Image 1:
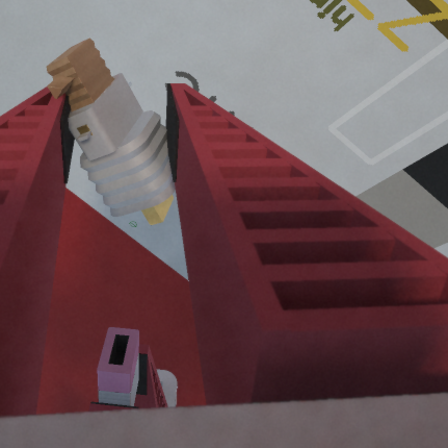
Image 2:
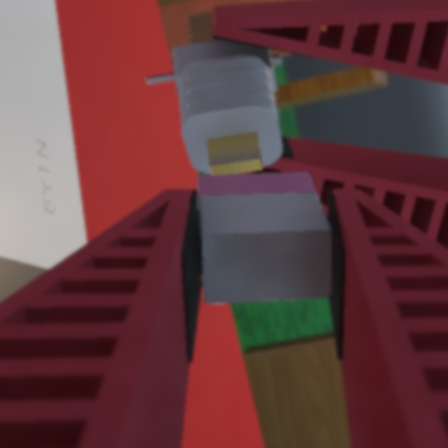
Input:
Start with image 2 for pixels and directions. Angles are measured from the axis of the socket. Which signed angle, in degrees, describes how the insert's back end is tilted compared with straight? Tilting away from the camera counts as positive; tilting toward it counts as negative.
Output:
-29°

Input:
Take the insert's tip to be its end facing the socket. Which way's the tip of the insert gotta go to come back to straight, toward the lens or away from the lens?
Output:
Toward

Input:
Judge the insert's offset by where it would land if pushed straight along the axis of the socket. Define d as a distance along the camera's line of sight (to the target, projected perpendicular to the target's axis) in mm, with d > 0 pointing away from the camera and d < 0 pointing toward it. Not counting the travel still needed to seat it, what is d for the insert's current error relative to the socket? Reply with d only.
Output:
12.2

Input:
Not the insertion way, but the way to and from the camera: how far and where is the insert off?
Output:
12.2 mm too far from the camera

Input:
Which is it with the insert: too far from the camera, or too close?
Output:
Too far from the camera, 12.2 mm.
